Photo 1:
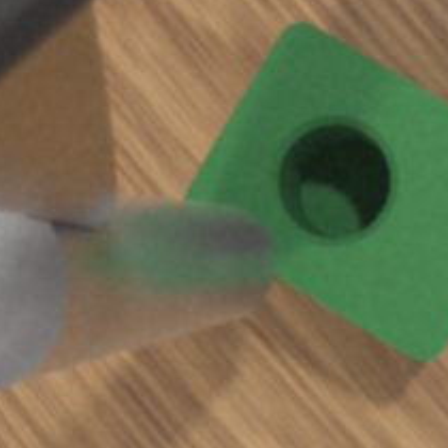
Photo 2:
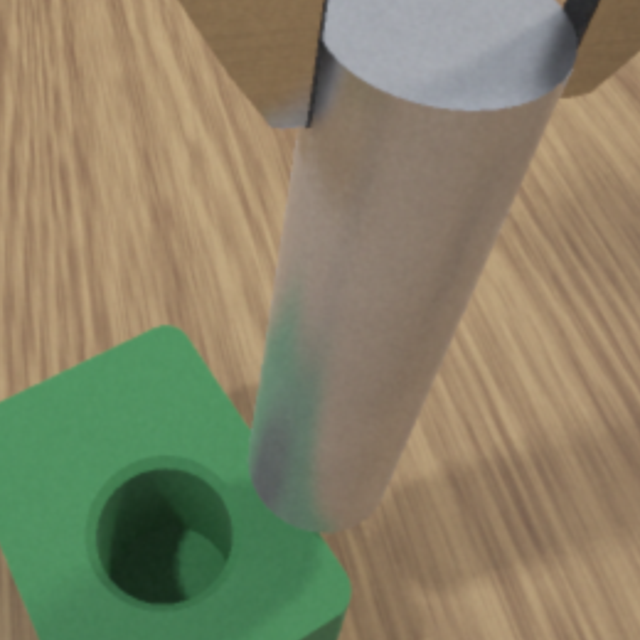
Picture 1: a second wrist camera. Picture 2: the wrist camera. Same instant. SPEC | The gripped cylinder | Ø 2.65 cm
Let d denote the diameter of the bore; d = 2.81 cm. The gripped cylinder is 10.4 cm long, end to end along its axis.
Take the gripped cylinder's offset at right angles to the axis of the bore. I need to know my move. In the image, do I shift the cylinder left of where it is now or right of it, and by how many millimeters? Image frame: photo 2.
Left of it, 29.8 mm

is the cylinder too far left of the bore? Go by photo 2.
no

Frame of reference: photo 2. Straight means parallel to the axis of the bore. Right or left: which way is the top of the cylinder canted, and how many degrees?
Right, 2.9 degrees

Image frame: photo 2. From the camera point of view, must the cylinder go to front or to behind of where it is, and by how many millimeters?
To front, 7.1 mm

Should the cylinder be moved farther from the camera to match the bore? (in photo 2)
No

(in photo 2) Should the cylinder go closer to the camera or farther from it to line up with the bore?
Closer
